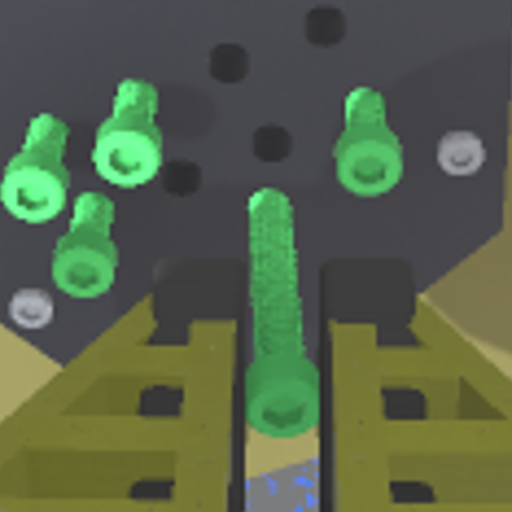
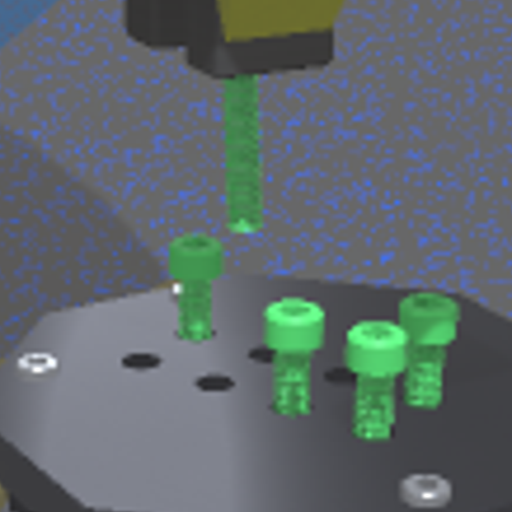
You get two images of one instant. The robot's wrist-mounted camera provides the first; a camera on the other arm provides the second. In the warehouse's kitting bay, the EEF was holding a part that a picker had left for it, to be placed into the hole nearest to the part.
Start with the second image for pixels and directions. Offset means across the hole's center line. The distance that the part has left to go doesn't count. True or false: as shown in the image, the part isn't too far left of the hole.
False

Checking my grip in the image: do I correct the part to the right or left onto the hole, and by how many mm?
Right, 2.8 mm

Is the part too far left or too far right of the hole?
left

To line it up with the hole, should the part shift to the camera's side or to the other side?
the other side

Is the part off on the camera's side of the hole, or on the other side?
the camera's side
